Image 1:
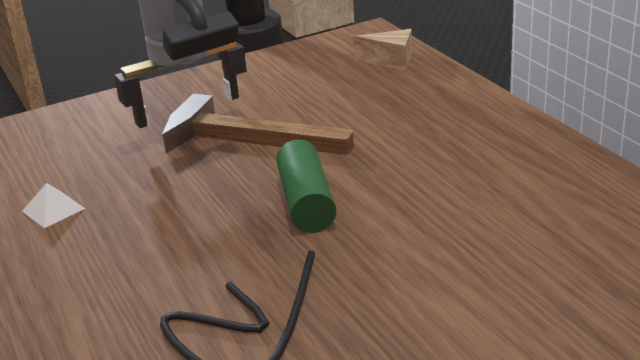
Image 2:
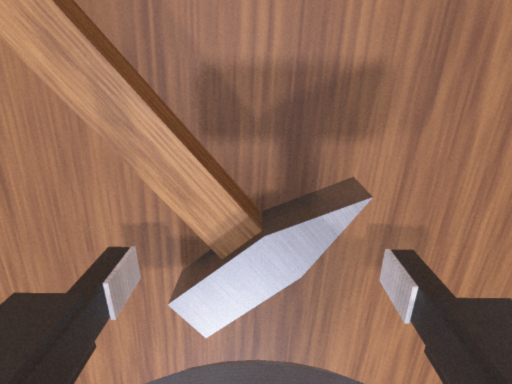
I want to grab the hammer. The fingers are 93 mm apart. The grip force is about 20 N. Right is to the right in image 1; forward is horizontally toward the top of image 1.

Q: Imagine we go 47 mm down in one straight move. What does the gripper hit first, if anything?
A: The table
